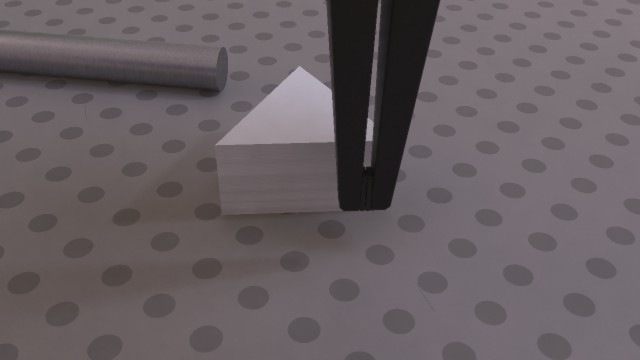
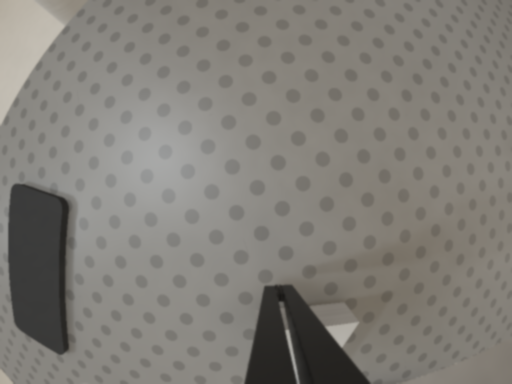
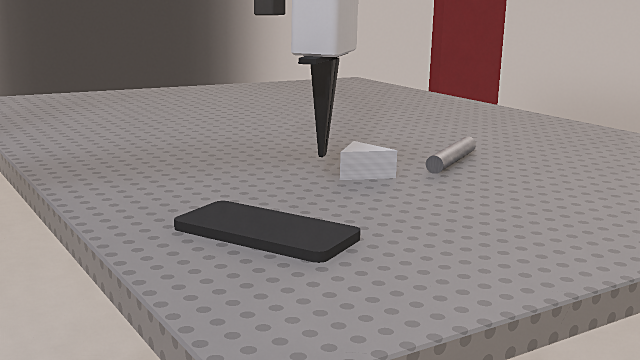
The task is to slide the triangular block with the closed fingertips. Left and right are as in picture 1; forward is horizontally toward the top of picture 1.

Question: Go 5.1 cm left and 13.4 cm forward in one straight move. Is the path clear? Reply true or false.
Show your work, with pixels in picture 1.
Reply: Path of the gripper's tip: [363, 206] to [243, 26]
Height above the table: 2.2 cm to 2.2 cm
After 2.1 cm, a finger hits the triangular block at [344, 141].
Answer: false
